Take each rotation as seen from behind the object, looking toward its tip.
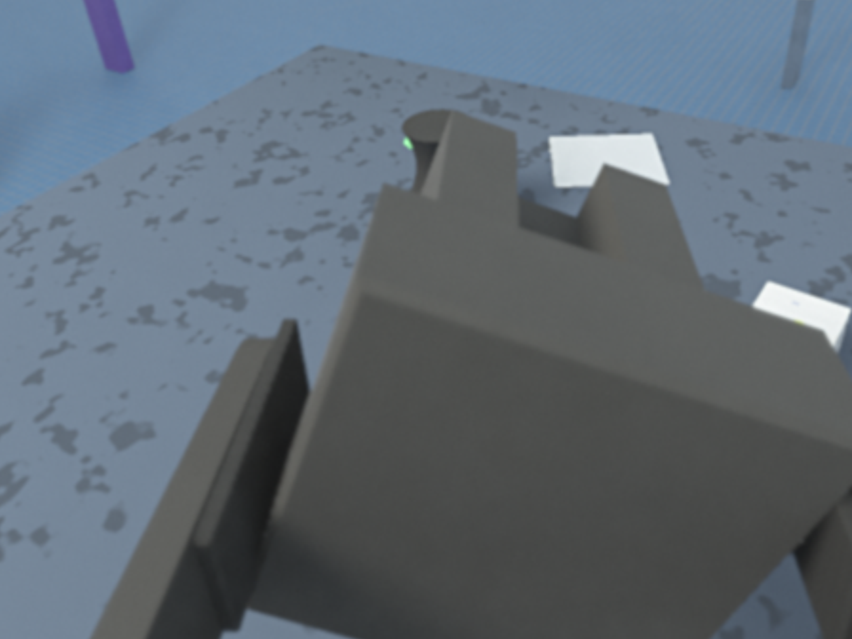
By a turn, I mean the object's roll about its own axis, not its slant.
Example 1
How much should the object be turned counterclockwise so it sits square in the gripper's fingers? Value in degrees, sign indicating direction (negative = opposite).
22
